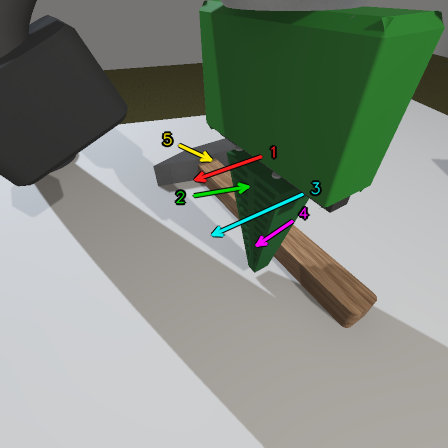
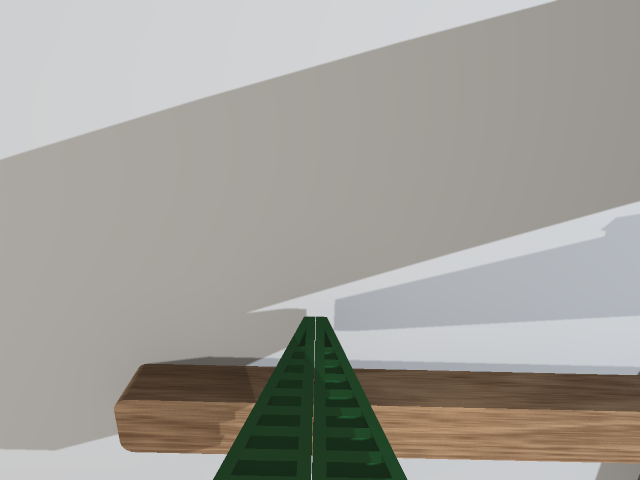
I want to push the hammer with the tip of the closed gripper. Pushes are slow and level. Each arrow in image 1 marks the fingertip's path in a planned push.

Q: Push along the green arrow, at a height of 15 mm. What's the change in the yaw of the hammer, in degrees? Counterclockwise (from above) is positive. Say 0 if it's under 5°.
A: 27
